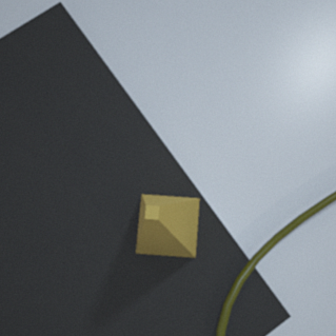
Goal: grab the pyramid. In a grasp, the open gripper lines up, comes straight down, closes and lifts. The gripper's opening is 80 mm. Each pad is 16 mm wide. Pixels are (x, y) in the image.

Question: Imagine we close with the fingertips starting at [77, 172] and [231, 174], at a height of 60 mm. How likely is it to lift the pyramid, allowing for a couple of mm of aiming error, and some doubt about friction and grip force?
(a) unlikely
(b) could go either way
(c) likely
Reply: b
